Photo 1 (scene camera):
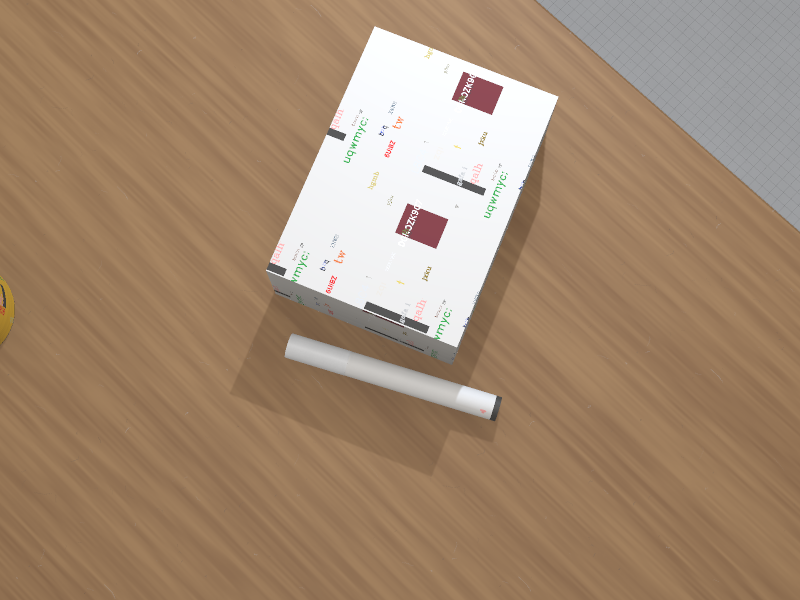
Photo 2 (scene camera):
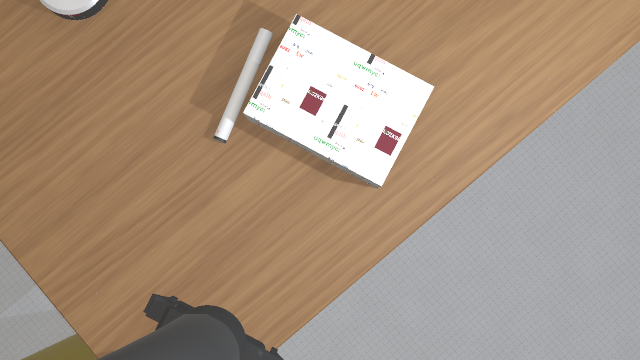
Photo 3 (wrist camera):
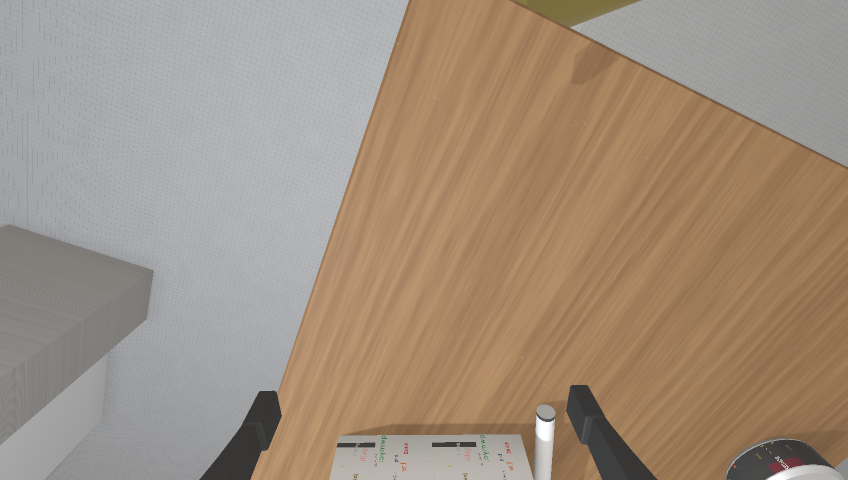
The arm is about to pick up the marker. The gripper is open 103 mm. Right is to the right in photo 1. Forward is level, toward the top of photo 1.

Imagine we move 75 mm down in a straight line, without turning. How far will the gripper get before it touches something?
All the way
